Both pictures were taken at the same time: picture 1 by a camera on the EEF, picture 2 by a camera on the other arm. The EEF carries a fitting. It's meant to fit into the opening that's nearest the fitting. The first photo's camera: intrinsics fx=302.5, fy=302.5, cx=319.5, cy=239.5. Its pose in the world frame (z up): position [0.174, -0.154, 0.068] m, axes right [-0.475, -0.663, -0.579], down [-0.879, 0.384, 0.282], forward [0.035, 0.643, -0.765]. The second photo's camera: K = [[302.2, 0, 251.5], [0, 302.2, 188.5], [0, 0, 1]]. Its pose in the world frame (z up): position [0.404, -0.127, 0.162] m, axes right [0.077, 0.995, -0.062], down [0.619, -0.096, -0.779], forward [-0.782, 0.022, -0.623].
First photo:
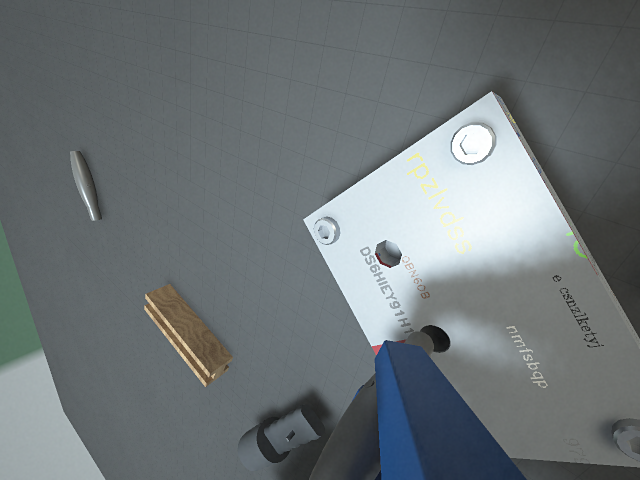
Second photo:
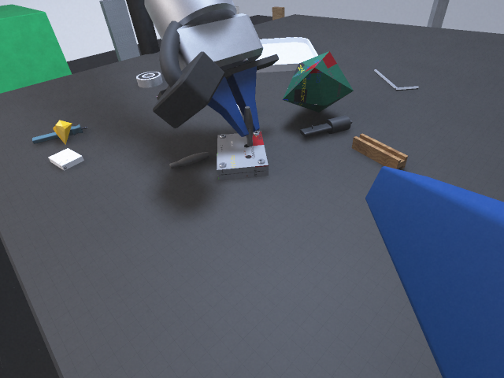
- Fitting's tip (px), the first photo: (421, 341)
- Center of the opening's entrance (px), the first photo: (434, 339)
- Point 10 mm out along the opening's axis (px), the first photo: (418, 367)
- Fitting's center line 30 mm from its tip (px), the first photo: (352, 455)
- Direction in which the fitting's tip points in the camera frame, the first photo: [0.58, -0.28, 0.77]
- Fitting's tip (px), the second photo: (250, 145)
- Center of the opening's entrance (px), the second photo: (247, 145)
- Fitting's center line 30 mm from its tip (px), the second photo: (248, 117)
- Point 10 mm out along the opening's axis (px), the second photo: (246, 136)
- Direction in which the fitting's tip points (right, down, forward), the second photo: [0.06, 0.78, 0.63]
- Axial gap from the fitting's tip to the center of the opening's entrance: 0.2 mm
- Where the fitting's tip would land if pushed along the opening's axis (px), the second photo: (250, 145)
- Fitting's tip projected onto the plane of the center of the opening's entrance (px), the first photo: (422, 341)

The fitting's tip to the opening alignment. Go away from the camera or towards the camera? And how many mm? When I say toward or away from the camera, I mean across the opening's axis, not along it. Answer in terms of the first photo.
Towards, 2.3 mm

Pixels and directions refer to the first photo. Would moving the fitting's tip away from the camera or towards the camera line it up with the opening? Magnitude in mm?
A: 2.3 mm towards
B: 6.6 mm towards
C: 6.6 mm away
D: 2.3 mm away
A

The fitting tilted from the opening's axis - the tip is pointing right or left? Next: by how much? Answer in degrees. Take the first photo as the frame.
0°

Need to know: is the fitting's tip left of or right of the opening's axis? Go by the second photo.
Right
